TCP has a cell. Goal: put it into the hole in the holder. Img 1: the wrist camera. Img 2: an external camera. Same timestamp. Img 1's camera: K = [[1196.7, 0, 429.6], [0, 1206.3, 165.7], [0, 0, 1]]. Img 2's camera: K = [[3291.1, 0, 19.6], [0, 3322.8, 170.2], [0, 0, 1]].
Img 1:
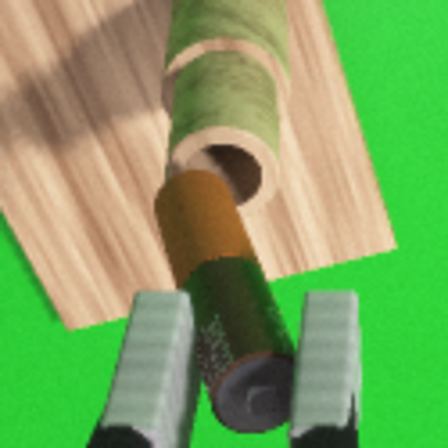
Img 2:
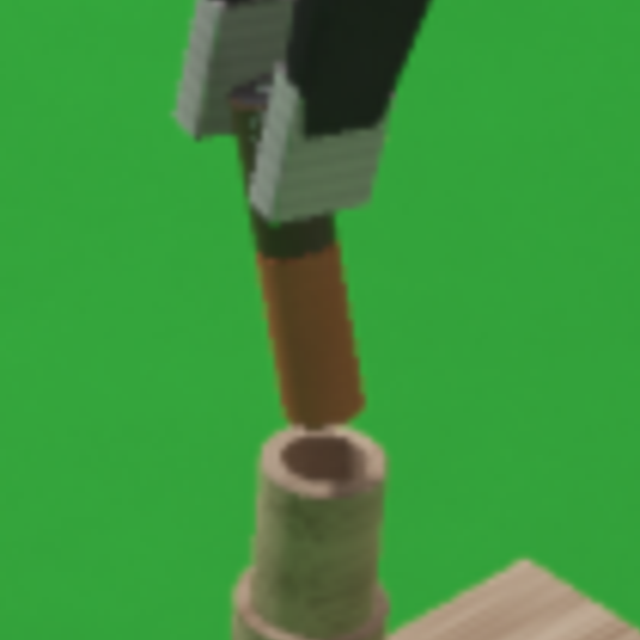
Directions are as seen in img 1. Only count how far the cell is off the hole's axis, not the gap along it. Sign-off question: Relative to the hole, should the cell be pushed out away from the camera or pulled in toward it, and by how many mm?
Out away from the camera, 2.5 mm
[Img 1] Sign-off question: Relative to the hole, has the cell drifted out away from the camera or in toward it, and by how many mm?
In toward the camera, 2.5 mm
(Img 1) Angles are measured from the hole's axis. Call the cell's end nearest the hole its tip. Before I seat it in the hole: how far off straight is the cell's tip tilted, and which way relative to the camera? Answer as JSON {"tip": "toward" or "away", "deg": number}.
{"tip": "away", "deg": 9}
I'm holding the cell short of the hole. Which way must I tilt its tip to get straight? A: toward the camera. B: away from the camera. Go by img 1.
A
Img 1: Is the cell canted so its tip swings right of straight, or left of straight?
Left
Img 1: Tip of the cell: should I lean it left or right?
Right.
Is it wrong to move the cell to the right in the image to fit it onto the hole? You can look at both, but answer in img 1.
No
